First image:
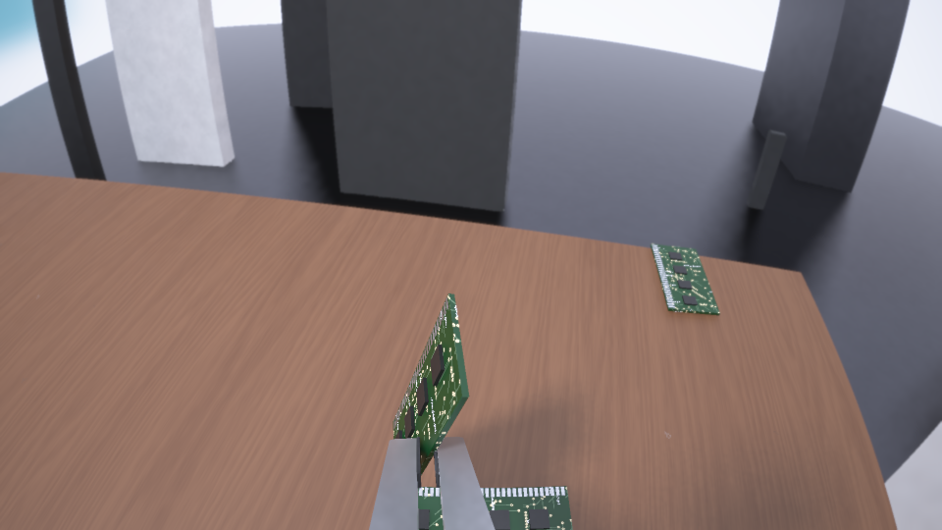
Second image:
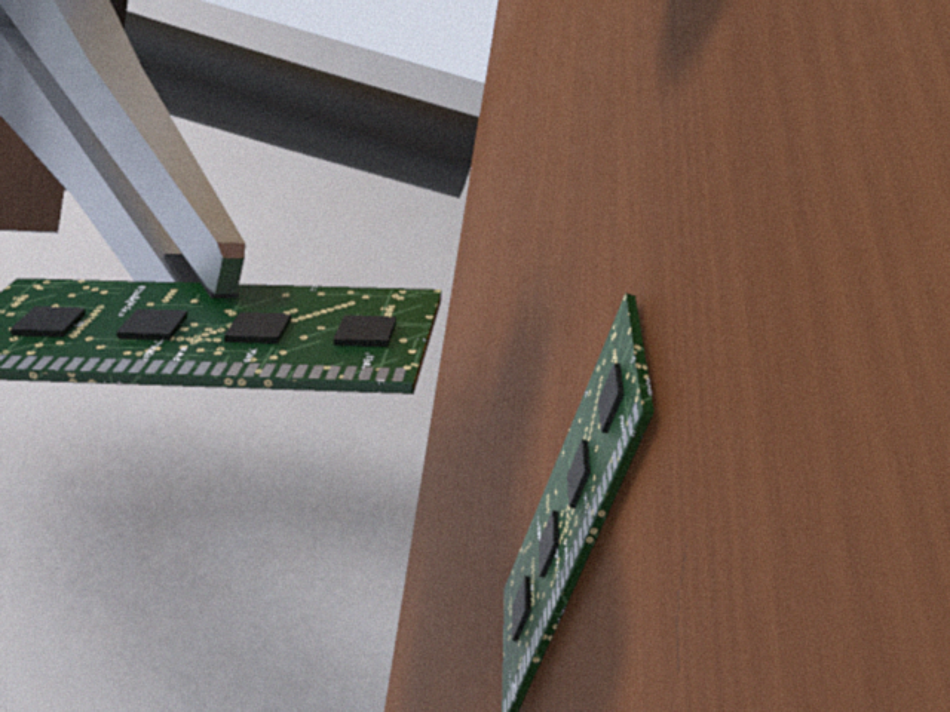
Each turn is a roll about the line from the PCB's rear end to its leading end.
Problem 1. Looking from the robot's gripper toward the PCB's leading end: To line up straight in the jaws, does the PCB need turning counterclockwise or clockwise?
counterclockwise
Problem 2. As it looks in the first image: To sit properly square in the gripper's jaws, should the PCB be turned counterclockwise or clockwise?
counterclockwise
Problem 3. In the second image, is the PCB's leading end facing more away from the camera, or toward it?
toward
